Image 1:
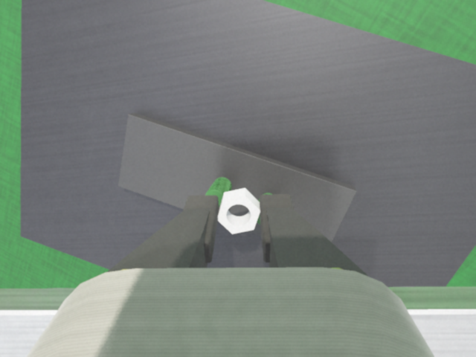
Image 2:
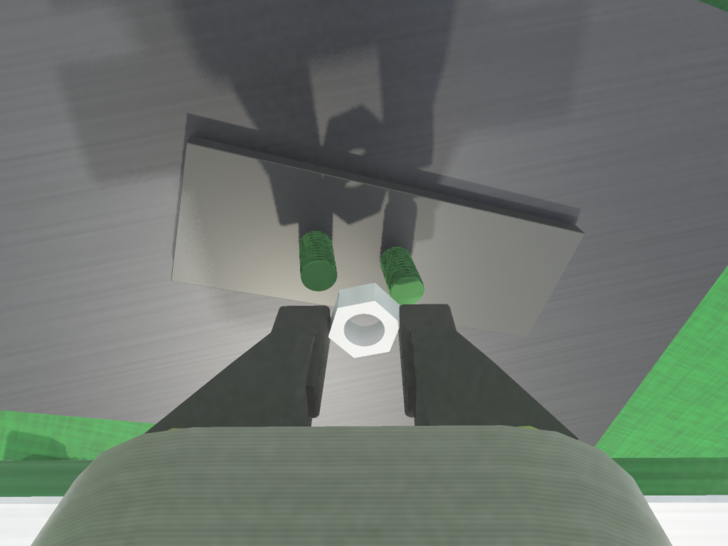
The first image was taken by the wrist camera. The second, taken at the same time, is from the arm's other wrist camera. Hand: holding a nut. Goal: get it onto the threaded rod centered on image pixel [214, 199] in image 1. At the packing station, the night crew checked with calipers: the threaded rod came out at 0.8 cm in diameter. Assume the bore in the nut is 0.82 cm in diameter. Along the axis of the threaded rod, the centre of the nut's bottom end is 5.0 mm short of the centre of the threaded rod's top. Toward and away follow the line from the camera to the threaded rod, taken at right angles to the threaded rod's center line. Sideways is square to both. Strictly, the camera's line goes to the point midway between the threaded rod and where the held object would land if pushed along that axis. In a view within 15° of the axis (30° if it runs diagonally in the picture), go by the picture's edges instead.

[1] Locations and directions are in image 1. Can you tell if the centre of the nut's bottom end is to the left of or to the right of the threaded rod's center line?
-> right
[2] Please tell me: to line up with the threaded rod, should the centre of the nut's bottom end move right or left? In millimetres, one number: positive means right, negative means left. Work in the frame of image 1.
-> -9.1
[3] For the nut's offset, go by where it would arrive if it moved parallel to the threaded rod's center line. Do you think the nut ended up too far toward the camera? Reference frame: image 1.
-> Yes
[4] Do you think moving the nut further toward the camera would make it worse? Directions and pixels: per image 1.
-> Yes
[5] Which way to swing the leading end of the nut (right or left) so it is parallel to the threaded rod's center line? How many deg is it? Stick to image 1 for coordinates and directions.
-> 8° right
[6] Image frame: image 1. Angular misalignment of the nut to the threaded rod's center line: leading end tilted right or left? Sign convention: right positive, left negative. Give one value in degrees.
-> -8
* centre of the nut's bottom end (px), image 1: (238, 206)
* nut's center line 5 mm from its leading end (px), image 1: (238, 212)
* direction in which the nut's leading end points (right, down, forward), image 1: [0.02, -0.34, 0.94]
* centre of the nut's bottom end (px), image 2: (364, 310)
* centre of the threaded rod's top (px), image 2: (407, 291)
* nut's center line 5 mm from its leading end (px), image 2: (364, 324)
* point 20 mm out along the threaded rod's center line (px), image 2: (430, 350)
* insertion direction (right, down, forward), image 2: [-0.14, -0.52, 0.85]
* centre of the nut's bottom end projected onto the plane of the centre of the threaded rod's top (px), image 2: (361, 297)
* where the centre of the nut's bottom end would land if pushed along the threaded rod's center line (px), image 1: (241, 200)
